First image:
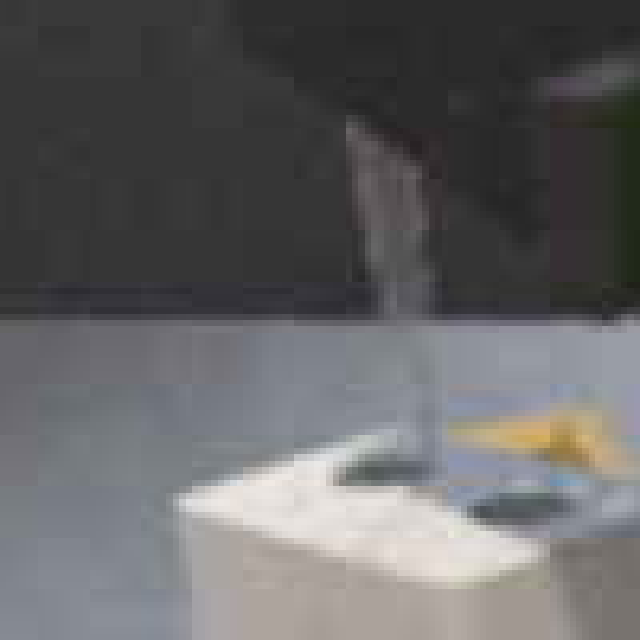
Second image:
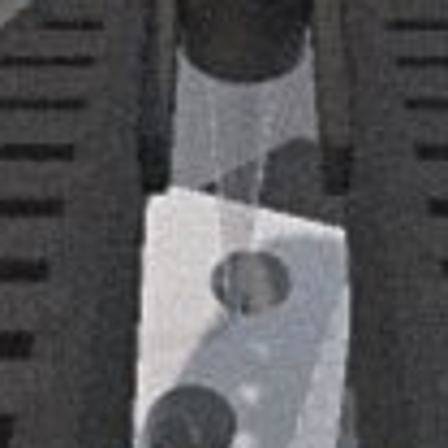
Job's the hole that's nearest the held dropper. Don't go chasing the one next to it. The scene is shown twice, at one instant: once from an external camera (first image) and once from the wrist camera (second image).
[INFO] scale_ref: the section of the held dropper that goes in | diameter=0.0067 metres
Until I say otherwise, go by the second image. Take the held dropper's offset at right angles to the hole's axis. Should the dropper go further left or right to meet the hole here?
right
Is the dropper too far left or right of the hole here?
left
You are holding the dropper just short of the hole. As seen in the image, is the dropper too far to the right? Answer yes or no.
No
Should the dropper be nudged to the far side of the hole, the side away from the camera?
Yes
